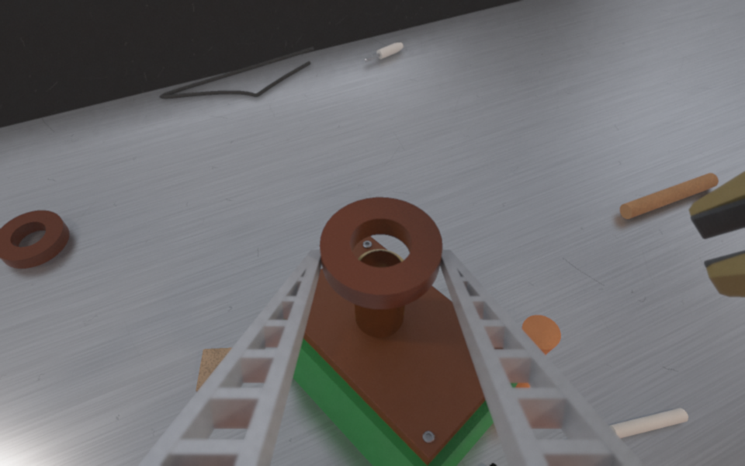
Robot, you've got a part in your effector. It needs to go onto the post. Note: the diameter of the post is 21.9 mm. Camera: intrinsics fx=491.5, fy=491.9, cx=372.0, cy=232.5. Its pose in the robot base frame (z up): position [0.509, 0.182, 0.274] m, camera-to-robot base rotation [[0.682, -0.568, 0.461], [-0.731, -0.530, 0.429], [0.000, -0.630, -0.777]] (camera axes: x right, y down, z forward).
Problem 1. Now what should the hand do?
It's lined up and straight, so push it straight on.

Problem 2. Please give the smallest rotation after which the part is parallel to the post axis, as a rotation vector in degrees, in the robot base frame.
[0, 0, 0]

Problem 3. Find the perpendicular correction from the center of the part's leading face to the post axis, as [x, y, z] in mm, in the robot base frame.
[0.2, 0.2, 0.0]

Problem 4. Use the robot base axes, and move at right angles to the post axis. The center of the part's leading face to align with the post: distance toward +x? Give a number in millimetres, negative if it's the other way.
0.2
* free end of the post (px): [380, 268]
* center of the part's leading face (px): [380, 258]
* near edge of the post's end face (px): [380, 287]
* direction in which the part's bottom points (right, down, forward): [0.00, 0.63, 0.78]
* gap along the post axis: 7.2 mm
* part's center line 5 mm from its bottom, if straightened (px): [380, 250]
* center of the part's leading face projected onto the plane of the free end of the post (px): [380, 268]
